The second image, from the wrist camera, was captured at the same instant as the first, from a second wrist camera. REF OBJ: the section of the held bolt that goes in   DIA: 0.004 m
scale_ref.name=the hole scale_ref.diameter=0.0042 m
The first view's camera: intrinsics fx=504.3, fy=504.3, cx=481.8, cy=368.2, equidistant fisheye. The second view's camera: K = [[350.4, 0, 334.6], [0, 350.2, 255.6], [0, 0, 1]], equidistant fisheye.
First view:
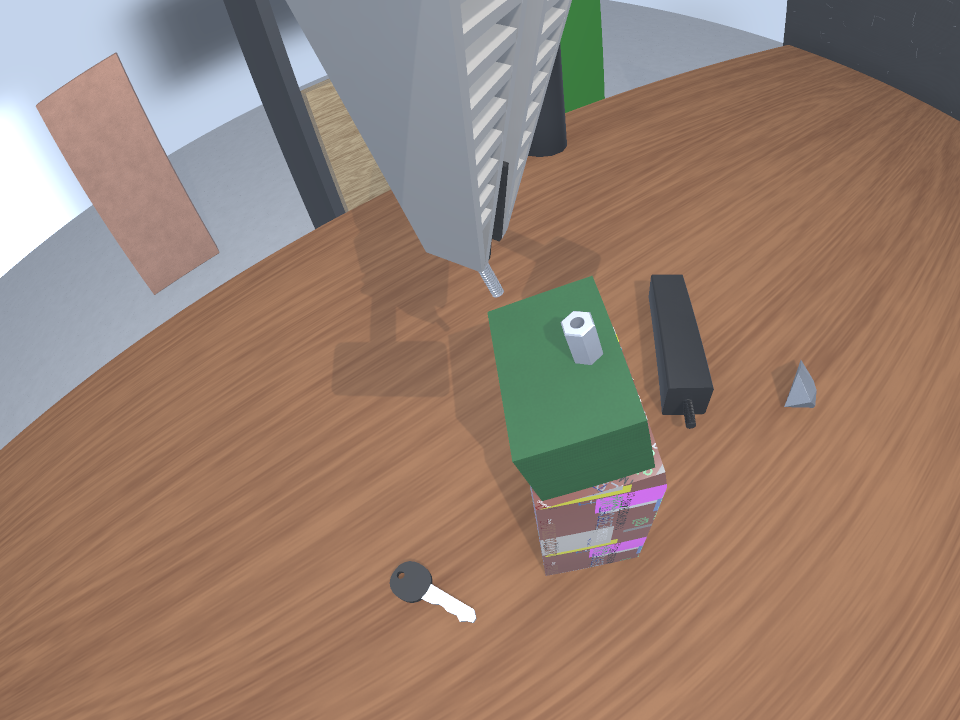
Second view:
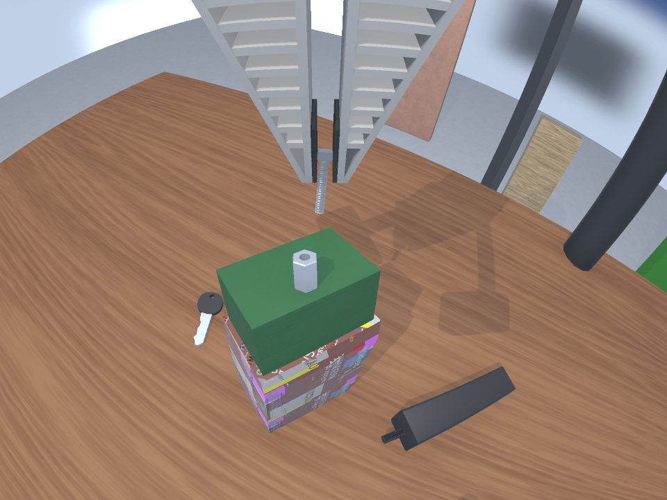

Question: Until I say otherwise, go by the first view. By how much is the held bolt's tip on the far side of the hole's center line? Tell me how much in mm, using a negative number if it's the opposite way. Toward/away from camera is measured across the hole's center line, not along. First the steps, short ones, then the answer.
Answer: The first view: tip at [498, 293], hole at [577, 322]
The second view: tip at [319, 212], hole at [304, 257]
Let g be the gap along the axis, d the offset away from the first view's camera, and s the offset to the right in the first view
s ≈ -17.9 mm
In the first view it looks 16.4 mm out along the axis: 0.67 g + 0.74 d + 0.07 s = 16.4
In the second view it looks 7.0 mm across the axis (right is positive): 0.82 d + 0.57 s = 7.0
Solving: g = 3.2 mm, d = 21.0 mm
Answer: +21.0

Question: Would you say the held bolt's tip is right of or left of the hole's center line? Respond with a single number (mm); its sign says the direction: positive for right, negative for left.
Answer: -17.9

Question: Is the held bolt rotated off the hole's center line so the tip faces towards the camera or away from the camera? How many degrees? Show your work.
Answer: Tip at [498, 293]
10 mm back along its center line: [484, 268]
If it were straight, that would be at [486, 270]
The difference has a component of 3.4 px away from the camera
At about 2.11 px/mm, that's 3.4 / 2.11 = 1.6 mm
Its rear end leans asin(1.6 / 10) = 9° that way, so its tip points towards the camera
Answer: 9° towards

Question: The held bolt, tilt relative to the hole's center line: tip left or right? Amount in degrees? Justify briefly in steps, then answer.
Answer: Tip at [498, 293]
10 mm back along its center line: [484, 268]
If it were straight, that would be at [486, 270]
The difference has a component of 1.9 px left
At about 3.38 px/mm, that's 1.9 / 3.38 = 0.6 mm
Its rear end leans asin(0.6 / 10) = 3° that way, so its tip points right
Answer: 3° right
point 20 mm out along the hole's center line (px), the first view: [559, 272]
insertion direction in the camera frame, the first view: [0.36, 0.56, 0.74]
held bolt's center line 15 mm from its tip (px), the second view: [322, 179]
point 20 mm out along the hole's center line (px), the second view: [303, 211]
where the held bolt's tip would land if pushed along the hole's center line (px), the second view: [319, 218]
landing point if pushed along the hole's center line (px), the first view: [501, 300]

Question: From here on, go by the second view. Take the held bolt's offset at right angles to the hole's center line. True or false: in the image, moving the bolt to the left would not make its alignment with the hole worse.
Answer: True
